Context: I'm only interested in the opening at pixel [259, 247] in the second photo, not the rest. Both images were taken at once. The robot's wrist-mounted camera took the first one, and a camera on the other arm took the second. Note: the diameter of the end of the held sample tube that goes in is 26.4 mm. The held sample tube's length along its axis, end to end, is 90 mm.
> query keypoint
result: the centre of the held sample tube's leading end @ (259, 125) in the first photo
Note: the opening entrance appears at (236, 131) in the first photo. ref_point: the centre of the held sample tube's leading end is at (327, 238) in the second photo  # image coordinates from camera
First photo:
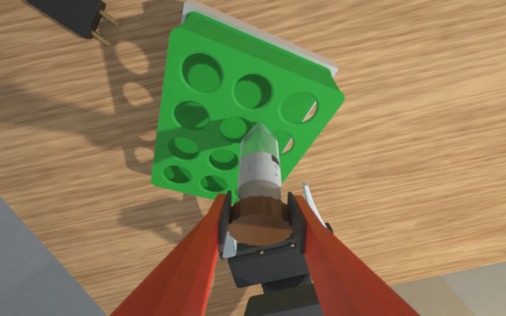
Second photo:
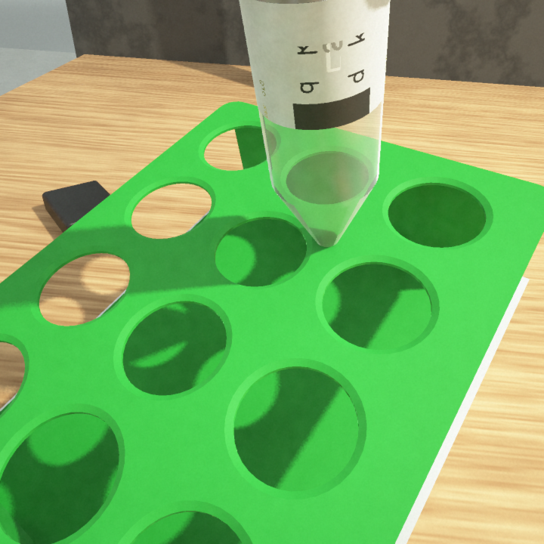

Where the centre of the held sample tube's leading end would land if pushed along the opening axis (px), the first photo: (259, 125)
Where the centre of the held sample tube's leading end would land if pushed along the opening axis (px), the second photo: (327, 238)
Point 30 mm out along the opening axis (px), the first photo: (233, 156)
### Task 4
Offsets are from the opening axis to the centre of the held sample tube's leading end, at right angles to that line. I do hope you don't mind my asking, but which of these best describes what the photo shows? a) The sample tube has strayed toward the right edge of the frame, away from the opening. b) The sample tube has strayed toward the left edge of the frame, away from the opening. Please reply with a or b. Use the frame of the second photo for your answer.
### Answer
a
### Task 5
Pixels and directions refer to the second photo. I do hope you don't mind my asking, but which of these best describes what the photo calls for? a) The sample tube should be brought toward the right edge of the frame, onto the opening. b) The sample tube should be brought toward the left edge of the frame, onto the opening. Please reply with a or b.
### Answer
b
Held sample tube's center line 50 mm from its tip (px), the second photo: (318, 68)
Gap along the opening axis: 0.2 mm
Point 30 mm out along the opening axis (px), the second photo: (241, 162)
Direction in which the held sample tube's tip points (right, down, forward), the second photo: [0.13, 0.62, 0.77]
